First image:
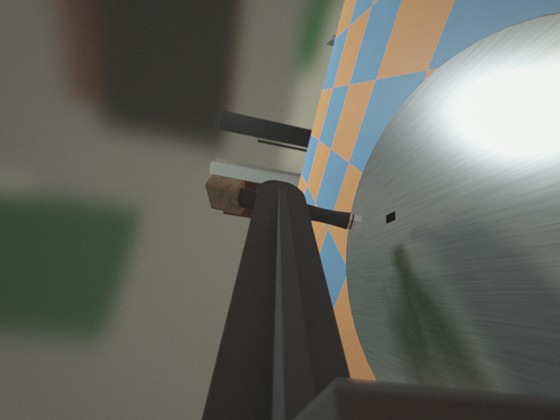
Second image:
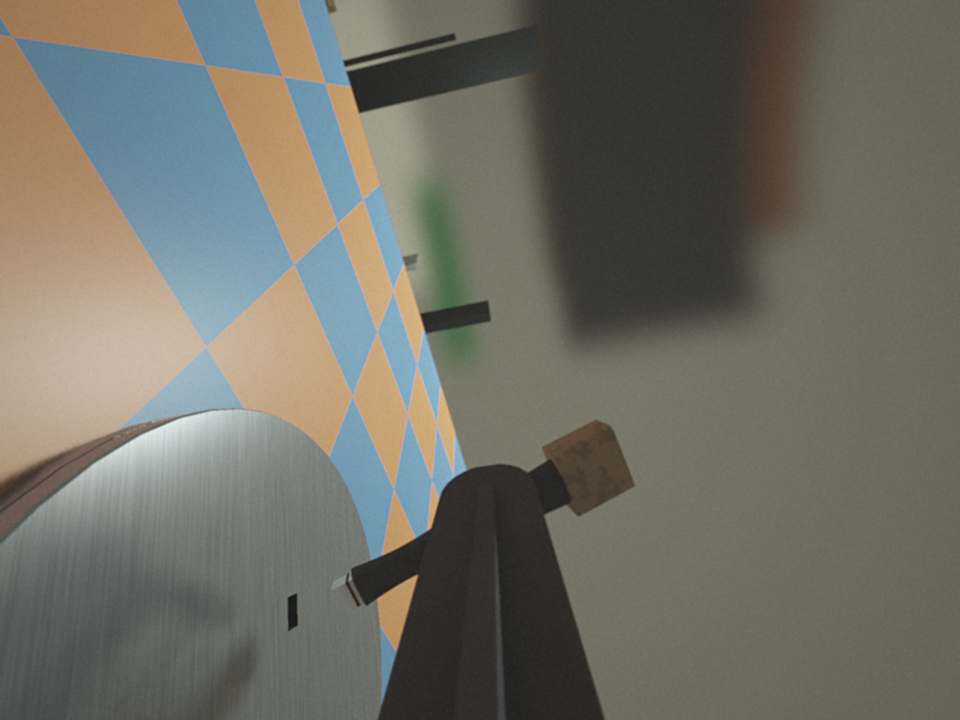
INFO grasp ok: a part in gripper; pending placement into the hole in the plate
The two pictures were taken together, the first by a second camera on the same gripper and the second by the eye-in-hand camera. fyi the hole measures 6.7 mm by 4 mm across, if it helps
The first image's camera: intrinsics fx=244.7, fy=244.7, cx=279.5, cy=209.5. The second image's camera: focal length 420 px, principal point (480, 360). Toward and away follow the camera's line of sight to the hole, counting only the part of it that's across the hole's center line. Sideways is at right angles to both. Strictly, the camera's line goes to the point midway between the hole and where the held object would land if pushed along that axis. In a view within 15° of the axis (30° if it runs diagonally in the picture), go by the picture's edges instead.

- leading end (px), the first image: (360, 223)
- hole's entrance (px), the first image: (390, 217)
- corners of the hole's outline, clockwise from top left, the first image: (385, 215), (395, 210), (395, 220), (386, 224)
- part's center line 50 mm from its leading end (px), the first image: (250, 199)
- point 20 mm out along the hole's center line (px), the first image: (346, 209)
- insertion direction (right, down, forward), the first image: [0.98, 0.17, 0.13]
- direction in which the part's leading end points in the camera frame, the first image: [0.96, 0.21, -0.20]
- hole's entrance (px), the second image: (292, 611)
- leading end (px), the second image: (338, 597)
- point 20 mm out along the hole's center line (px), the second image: (379, 599)
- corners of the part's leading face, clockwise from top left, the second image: (332, 581), (345, 604), (343, 614), (330, 590)
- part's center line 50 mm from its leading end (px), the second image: (544, 489)
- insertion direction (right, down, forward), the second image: [-0.98, 0.18, 0.08]
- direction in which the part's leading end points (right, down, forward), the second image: [-0.90, 0.41, -0.16]
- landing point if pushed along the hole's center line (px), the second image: (281, 605)
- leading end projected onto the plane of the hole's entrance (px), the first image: (387, 228)
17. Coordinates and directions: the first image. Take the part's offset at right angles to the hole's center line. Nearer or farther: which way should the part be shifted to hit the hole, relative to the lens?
Nearer
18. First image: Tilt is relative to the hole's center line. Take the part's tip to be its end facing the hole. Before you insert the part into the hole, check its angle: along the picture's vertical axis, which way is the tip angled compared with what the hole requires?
Down
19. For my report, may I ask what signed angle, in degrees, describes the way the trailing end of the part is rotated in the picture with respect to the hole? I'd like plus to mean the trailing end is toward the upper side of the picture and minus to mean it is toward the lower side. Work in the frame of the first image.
+2.3°
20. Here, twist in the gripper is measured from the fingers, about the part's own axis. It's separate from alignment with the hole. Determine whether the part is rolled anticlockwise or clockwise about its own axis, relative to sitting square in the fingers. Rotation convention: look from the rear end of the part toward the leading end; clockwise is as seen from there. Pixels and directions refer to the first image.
clockwise
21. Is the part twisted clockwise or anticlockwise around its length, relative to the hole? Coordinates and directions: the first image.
anticlockwise
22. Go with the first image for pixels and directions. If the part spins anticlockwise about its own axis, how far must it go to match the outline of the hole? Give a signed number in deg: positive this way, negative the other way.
-24.4
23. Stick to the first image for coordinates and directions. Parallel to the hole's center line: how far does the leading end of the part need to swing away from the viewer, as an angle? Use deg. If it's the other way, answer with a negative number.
19.4
